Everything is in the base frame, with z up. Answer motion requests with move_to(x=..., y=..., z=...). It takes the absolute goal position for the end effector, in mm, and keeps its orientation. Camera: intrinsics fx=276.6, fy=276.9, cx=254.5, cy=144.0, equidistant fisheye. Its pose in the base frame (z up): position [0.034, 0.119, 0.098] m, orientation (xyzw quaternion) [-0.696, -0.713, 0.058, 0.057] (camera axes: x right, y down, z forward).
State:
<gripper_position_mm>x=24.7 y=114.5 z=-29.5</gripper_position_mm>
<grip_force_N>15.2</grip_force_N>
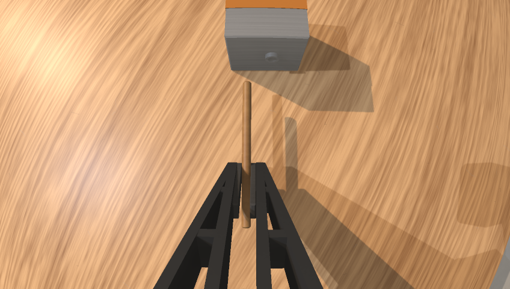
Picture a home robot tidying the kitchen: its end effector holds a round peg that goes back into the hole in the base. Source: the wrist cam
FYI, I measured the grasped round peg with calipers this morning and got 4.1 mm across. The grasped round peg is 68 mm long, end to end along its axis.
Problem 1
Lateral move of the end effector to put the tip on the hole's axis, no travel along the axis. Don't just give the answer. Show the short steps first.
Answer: Now at x=24.7 y=114.5 z=-29.5
Move by x=-0.3 y=12.3 z=-0.8
x: 24.7 - 0.3 = 24.4
y: 114.5 + 12.3 = 126.8
z: -29.5 - 0.8 = -30.3
=> move_to(x=24.4, y=126.8, z=-30.3)
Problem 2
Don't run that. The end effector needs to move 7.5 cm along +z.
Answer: move_to(x=24.7, y=114.5, z=45.5)
